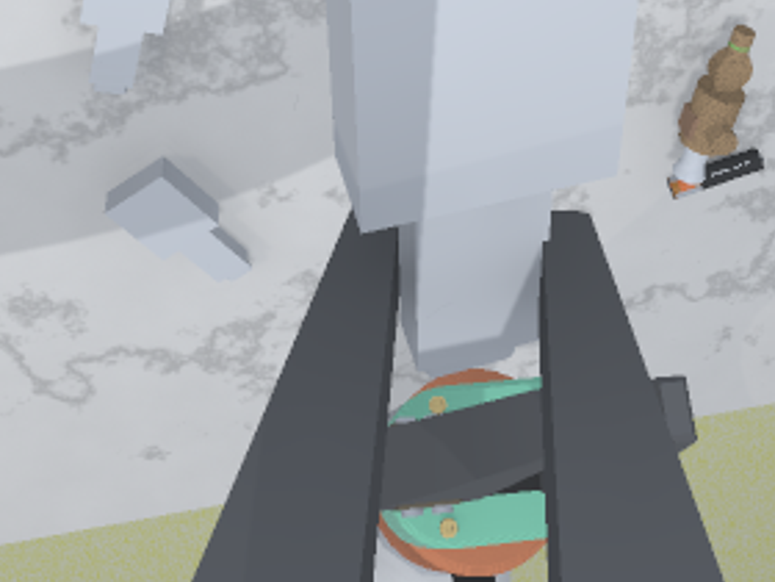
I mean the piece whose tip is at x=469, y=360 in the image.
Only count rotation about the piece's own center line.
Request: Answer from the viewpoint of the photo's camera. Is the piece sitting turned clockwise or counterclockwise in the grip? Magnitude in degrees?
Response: 20° counterclockwise
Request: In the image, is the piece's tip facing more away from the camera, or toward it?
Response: Away
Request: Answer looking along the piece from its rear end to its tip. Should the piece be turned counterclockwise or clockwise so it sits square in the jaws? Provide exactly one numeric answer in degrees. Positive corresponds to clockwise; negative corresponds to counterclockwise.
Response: +20
